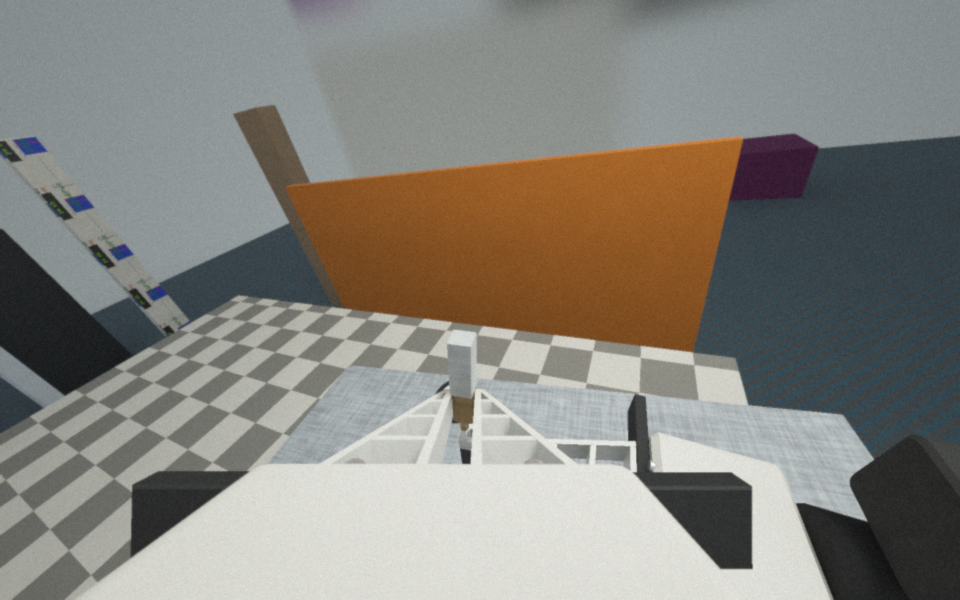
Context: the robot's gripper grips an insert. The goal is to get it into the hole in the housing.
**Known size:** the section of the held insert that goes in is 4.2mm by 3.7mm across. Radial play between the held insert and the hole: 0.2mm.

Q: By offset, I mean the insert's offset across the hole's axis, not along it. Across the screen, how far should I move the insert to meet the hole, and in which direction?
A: 2.9 mm to the right
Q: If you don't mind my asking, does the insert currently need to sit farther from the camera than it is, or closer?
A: farther
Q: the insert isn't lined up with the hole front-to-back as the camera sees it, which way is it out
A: forward, toward the camera
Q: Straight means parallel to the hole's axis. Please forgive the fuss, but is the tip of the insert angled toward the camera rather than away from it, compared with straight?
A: Yes
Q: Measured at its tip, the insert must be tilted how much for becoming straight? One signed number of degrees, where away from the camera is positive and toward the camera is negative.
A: +5°
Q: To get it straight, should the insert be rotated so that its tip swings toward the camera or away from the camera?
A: Away from the camera
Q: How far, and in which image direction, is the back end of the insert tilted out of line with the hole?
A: 4° to the right
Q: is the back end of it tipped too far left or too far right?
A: right
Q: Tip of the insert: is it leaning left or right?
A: Left.
